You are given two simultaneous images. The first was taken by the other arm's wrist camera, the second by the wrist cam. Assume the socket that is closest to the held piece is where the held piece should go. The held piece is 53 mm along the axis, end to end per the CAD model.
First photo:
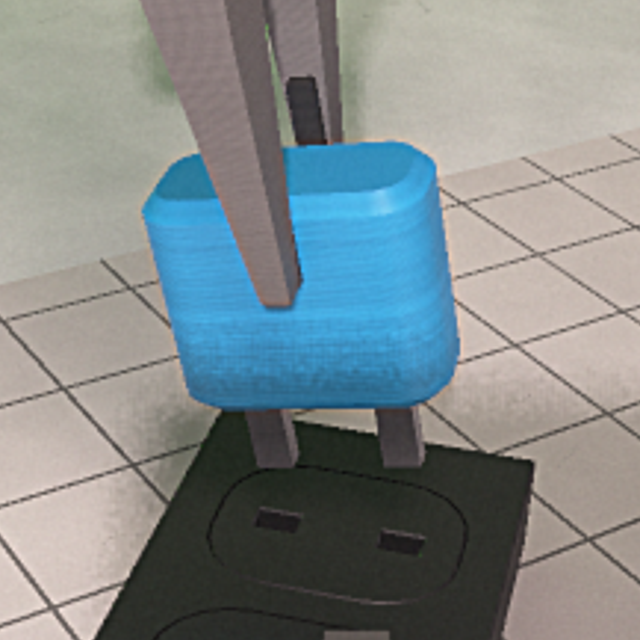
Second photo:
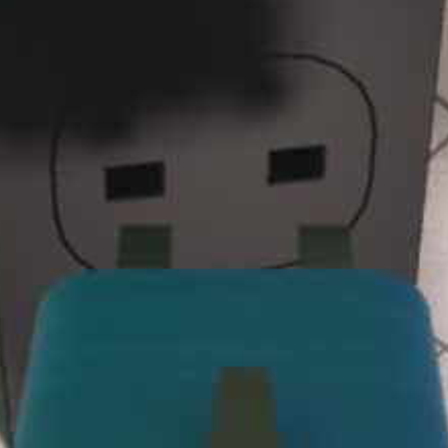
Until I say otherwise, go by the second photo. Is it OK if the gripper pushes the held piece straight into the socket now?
No. Tilt the held piece's back end 12° right, pivoting on its leading end. Then guide it straight in.
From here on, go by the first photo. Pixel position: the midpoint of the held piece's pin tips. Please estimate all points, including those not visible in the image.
(341, 462)
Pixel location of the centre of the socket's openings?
(338, 531)
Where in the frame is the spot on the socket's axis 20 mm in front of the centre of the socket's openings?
(344, 434)
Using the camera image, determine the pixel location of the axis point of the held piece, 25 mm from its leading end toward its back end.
(316, 334)
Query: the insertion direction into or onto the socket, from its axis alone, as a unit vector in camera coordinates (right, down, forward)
[-0.05, 0.81, 0.59]
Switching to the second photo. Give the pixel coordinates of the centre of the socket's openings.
(216, 173)
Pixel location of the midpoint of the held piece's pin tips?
(235, 235)
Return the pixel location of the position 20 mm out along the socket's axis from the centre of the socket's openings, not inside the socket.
(246, 265)
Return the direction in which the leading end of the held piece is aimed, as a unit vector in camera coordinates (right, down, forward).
[0.00, -0.56, 0.83]
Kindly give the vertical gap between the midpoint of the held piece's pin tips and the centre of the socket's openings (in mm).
14
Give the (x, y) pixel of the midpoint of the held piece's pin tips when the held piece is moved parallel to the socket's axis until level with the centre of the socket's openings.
(214, 171)
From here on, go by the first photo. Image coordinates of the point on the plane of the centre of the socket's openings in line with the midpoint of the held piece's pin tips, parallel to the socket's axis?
(337, 529)
